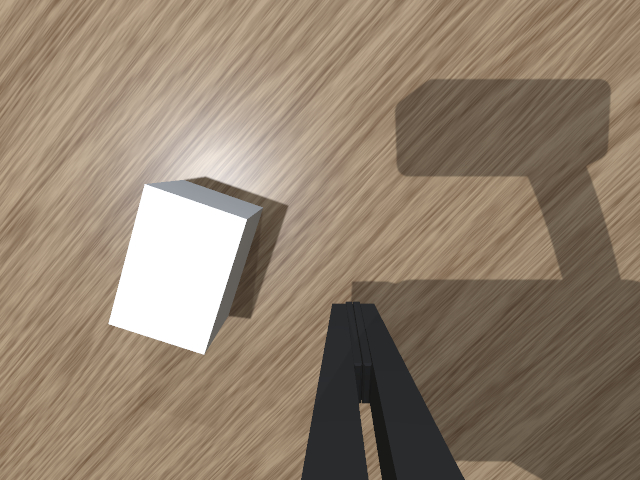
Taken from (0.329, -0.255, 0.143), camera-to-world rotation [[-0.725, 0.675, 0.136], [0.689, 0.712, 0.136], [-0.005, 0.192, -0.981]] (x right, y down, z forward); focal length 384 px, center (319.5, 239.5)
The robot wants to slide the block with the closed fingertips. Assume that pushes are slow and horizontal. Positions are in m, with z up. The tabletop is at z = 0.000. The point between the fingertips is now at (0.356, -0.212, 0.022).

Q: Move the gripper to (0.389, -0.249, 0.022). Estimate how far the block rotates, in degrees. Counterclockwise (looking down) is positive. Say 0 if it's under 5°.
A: -27

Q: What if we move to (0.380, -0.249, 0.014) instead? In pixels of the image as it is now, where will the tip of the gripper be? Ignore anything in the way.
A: (228, 281)

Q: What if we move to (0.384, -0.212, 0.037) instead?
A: (288, 394)

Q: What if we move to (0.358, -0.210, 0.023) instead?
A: (351, 327)
